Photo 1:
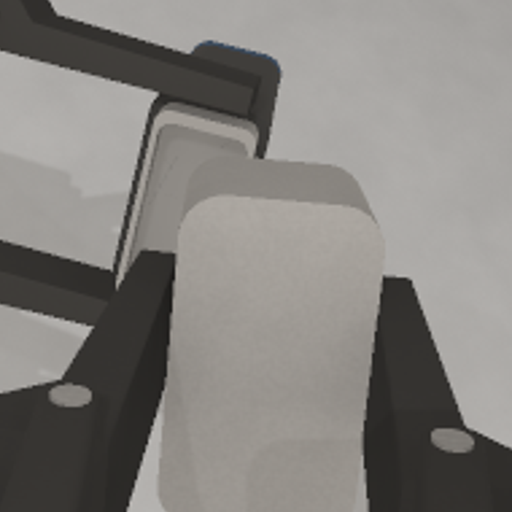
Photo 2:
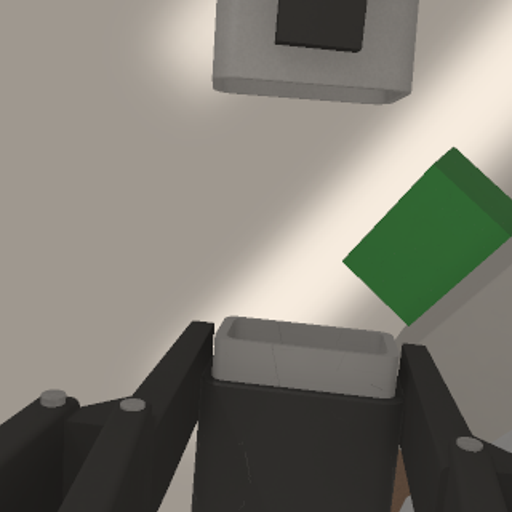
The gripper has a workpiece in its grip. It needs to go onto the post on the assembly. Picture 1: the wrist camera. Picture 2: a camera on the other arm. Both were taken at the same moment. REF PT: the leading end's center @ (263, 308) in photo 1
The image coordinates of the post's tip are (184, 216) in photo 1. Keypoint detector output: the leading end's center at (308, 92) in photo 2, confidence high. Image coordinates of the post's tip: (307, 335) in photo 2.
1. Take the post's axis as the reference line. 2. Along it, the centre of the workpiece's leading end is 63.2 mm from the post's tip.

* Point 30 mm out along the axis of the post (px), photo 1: (168, 256)
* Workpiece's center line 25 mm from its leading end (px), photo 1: (268, 364)
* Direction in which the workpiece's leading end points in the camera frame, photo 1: [0.01, -0.19, 0.98]
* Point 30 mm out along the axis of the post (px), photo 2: (319, 221)
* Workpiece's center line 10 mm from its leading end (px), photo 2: (310, 54)
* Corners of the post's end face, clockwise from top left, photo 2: (226, 315), (392, 332), (401, 358), (212, 337)
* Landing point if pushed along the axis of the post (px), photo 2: (287, 314)
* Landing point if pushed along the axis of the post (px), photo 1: (275, 210)
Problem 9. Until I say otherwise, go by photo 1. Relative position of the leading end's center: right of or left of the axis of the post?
Right
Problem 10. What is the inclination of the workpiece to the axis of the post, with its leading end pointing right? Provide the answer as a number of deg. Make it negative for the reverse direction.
-4
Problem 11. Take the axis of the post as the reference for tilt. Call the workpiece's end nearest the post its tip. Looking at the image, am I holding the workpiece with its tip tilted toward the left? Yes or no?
Yes
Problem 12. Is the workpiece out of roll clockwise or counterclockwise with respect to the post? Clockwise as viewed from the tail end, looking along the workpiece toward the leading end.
Counterclockwise
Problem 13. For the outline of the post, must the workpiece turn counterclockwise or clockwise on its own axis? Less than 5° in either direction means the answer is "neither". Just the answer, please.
Clockwise
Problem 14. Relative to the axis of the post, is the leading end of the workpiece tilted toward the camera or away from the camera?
Away
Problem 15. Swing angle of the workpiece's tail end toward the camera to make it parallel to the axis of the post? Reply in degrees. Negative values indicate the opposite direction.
-2
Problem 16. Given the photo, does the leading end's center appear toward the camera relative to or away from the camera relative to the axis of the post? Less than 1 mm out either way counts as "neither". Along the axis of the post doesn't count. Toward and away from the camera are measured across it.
Toward
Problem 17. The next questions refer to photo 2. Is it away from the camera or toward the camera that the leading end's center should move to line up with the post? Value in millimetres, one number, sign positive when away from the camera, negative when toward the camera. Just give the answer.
-20
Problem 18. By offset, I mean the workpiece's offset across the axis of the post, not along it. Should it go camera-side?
Yes.
